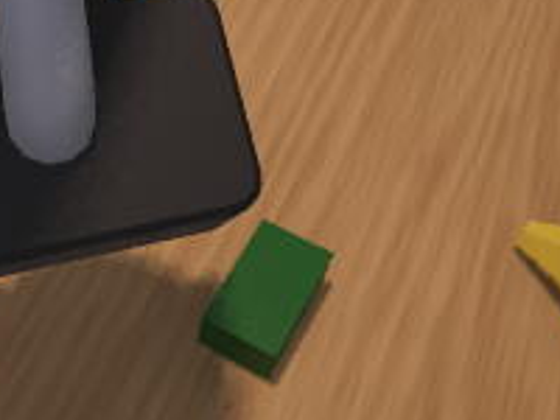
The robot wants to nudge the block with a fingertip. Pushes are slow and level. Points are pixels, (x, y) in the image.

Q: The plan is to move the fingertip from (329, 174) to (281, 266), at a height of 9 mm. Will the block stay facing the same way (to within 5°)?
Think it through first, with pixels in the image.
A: In the image, it goes mostly down.
The center of mass is at (265, 297).
The push's line passes through the center of mass.
Pushing down, through the center of mass, slides it with almost no turn.
Answer: Yes
